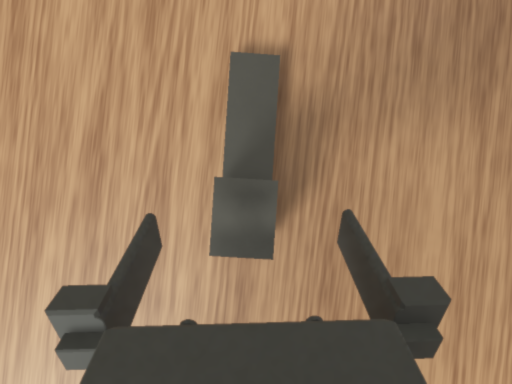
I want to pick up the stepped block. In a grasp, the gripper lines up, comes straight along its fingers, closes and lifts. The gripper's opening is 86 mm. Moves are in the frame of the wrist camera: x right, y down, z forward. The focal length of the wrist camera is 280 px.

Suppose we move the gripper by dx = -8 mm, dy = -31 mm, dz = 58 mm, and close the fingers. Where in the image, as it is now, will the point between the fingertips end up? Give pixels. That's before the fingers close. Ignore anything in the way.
[239, 172]

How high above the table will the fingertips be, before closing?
43 mm

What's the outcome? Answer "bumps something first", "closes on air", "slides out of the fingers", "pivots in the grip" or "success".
success
